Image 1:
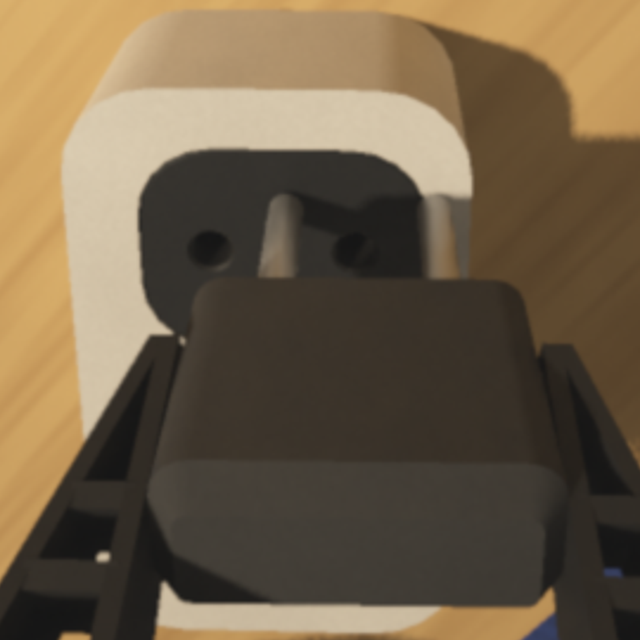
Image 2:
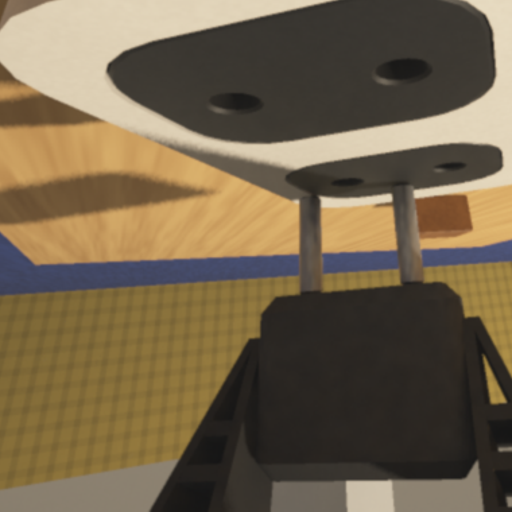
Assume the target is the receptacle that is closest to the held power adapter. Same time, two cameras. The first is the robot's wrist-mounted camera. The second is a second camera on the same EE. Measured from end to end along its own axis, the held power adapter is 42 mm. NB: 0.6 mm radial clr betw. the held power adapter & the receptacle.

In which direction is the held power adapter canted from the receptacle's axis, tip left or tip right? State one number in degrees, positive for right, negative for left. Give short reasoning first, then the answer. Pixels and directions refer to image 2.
Tip at [355, 191]
30 mm back along its center line: [365, 377]
If it were straight, that would be at [367, 377]
The difference has a component of 2.0 px left
At about 6.02 px/mm, that's 2.0 / 6.02 = 0.3 mm
Its back end leans asin(0.3 / 30) = 1° that way, so its tip points right
Answer: 1

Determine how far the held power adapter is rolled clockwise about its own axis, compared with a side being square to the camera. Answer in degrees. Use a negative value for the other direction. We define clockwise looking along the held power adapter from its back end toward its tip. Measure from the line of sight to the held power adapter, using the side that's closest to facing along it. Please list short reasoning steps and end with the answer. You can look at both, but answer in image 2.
Across its tip, its midline runs from [300, 198] to [412, 183]
Square to the camera, that would run from [296, 195] to [413, 187]
So it's rolled about 16° counterclockwise
Answer: -16

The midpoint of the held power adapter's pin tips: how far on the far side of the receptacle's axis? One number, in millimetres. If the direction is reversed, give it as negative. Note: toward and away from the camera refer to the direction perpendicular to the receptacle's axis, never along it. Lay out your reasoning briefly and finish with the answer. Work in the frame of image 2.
Image 2: tip at [355, 191], receptacle at [397, 175]
Image 1: tip at [360, 206], receptacle at [282, 252]
Let g be the gap along the axis, d the offset away from image 2's camera, and s the offset to the right in image 2
s ≈ -8.3 mm
In image 2 it looks 2.3 mm out along the axis: 0.97 g + 0.23 d + 0.01 s = 2.3
In image 1 it looks -6.3 mm out along the axis: 0.65 g - 0.75 d - 0.07 s = -6.3
Solving: g = 0.2 mm, d = 9.4 mm
Answer: 9.4

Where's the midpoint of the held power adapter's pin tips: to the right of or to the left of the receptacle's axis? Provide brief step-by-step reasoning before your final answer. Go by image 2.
Tip at [355, 191], receptacle at [397, 175]
Gap along the axis ≈ 0.3 mm
Pushed straight in, it lands at [354, 190]
Its miss has a component of 43.4 px left
Scale that way ≈ 5.24 px/mm
Offset = 43.4 / 5.24 = 8.3 mm
Answer: Left

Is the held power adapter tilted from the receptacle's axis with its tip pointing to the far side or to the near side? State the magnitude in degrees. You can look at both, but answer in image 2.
0 degrees

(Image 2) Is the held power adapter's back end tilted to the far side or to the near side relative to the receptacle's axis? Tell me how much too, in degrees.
0 degrees
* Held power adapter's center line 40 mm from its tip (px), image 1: [357, 541]
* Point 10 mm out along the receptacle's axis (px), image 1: [274, 313]
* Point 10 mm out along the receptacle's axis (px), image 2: [404, 234]
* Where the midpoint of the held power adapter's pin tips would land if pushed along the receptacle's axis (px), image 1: [360, 205]
